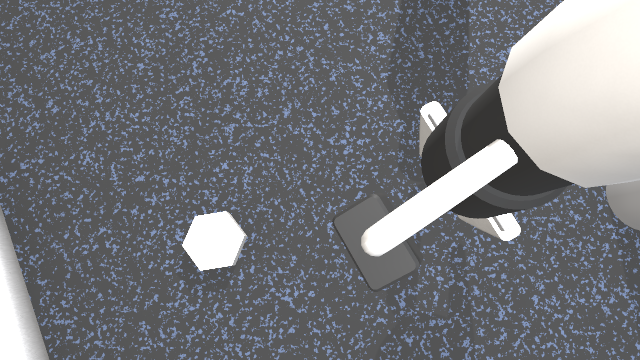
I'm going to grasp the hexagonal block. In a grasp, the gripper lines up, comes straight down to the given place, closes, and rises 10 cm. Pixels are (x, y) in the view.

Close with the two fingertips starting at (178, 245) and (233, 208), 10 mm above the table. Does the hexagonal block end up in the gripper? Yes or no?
Yes
